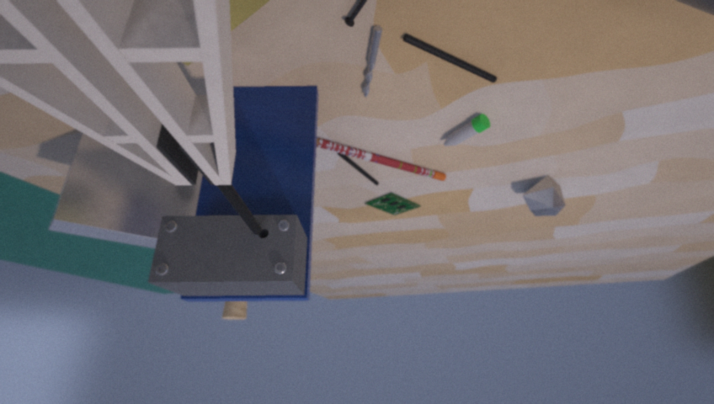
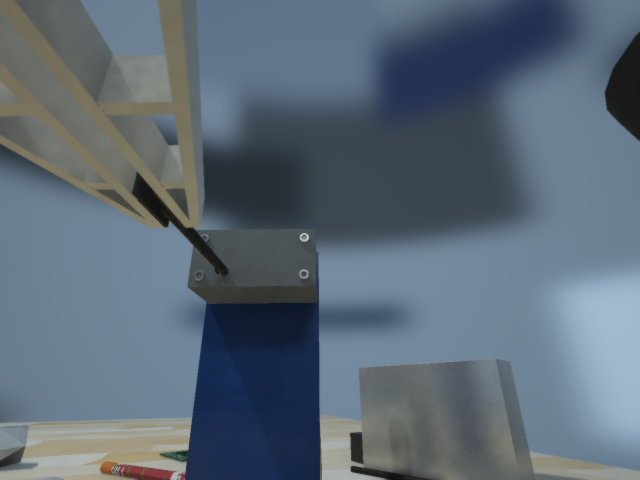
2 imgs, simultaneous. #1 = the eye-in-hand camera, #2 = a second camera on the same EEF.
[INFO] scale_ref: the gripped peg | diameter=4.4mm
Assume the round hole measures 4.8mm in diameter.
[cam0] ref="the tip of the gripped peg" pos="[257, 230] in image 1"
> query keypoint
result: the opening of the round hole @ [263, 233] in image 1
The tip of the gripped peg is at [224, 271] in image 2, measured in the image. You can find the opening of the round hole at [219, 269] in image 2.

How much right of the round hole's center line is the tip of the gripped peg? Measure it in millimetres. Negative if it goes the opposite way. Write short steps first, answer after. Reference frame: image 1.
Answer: Tip at [257, 230], round hole at [263, 233]
Gap along the axis ≈ 0.2 mm
Pushed straight in, it lands at [257, 230]
Its miss has a component of 6.2 px left
Scale that way ≈ 2.21 px/mm
Offset = 6.2 / 2.21 = 2.8 mm
Final answer: -2.8

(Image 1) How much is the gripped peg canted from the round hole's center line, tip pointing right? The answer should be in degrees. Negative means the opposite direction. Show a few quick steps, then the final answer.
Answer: Tip at [257, 230]
30 mm back along its center line: [237, 203]
If it were straight, that would be at [237, 204]
The difference has a component of 0.0 px right
At about 2.62 px/mm, that's 0.0 / 2.62 = 0.0 mm
Its tail end leans asin(0.0 / 30) = 0° that way
Final answer: 0

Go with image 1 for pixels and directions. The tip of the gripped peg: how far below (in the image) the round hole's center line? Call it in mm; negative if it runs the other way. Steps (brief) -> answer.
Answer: Tip at [257, 230], round hole at [263, 233]
Gap along the axis ≈ 0.2 mm
Pushed straight in, it lands at [257, 230]
Its miss has a component of 2.7 px up in the image
Scale that way ≈ 2.12 px/mm
Offset = 2.7 / 2.12 = 1.3 mm
Final answer: -1.3
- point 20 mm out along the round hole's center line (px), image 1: [251, 217]
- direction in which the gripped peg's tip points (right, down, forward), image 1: [0.00, 0.43, 0.91]
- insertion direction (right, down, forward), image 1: [0.00, 0.40, 0.92]
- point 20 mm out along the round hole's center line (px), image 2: [206, 254]
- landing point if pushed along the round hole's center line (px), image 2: [224, 271]
